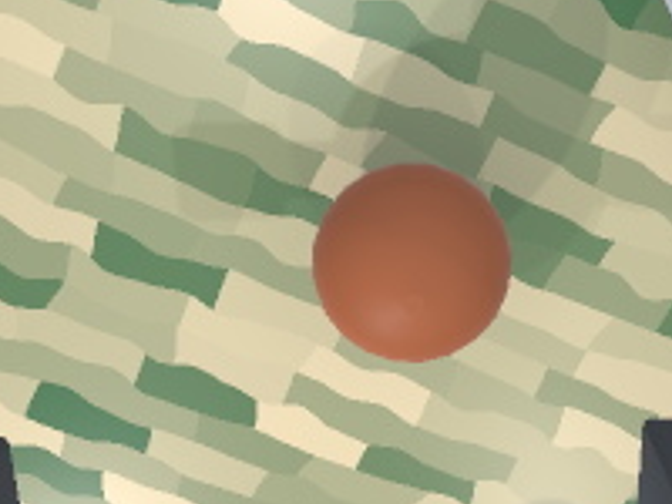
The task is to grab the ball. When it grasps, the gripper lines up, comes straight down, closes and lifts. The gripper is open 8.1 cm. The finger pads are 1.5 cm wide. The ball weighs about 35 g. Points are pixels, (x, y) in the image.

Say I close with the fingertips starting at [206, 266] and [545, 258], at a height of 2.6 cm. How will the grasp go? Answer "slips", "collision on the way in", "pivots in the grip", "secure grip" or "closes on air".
secure grip
